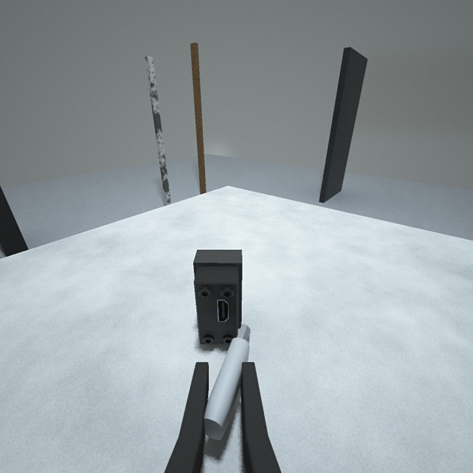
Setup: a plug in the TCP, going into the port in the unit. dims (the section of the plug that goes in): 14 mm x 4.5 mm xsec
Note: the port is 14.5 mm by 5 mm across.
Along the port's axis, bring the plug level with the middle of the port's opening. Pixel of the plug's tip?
(245, 322)
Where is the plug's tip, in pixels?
(245, 334)
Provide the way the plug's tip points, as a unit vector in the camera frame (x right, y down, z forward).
[0.31, -0.45, 0.84]
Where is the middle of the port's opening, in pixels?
(223, 311)
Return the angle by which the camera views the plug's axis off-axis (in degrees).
53°
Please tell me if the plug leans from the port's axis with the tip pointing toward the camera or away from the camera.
Toward
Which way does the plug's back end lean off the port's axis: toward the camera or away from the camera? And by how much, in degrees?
Away, 2°
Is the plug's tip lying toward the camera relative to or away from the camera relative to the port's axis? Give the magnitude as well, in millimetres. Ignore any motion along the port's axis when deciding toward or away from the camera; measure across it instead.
Away, 8 mm
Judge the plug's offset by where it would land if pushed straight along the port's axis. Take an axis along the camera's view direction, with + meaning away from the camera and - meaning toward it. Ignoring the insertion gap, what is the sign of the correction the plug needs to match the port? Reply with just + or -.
-
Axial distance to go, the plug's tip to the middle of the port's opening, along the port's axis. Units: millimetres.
7 mm
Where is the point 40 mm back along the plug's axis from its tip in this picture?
(215, 420)
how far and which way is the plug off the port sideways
12 mm right
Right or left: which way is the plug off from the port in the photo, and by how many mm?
Right, 12 mm
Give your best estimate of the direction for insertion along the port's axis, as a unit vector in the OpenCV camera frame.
[0.00, -0.44, 0.90]
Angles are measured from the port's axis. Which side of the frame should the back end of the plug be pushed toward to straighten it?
Right
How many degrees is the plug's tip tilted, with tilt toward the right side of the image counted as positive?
18°
